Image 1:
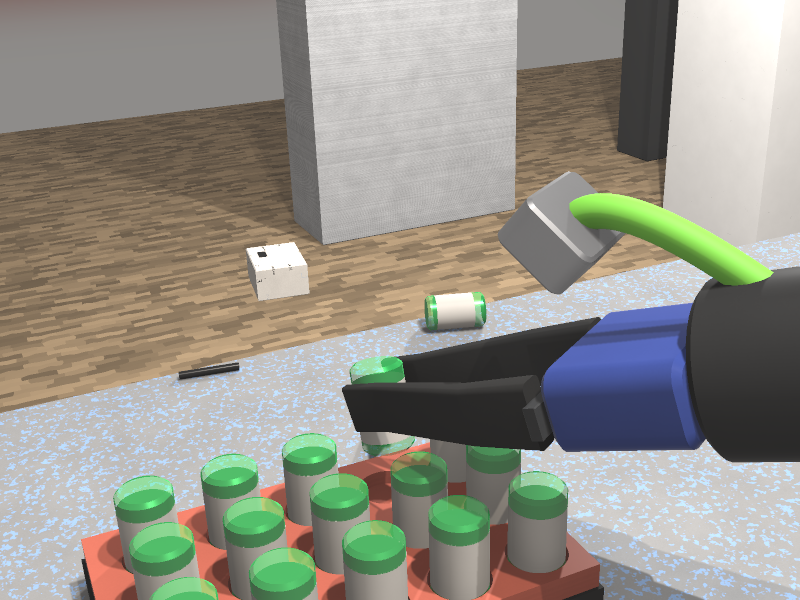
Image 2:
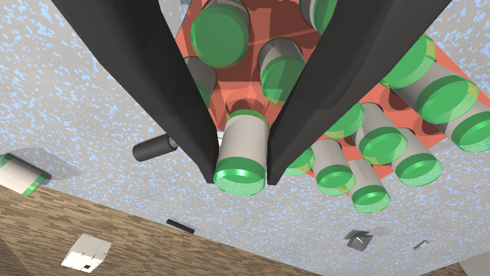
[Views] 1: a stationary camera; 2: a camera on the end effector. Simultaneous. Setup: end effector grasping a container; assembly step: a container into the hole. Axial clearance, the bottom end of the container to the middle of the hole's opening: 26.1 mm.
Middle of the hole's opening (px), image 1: [387, 486]
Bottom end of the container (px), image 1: [389, 447]
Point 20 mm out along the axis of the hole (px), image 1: [385, 454]
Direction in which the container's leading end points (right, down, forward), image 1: [0.16, 0.97, 0.20]
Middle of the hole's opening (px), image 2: [245, 106]
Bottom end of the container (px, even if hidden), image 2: [247, 122]
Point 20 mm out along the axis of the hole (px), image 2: [245, 122]
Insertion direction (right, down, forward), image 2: [0.01, -0.62, 0.78]
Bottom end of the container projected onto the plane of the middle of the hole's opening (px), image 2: [248, 102]
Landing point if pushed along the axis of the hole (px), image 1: [391, 490]
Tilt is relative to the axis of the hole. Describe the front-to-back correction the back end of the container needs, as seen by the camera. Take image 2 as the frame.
Leaning toward the camera
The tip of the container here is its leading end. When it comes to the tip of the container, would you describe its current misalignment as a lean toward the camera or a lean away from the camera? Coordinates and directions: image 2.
Toward
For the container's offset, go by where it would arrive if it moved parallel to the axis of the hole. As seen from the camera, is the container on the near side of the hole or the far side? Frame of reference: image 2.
near
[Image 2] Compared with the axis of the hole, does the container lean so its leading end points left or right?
Right
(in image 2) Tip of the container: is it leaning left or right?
Right.
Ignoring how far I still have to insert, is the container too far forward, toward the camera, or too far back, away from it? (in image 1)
It's too far forward.
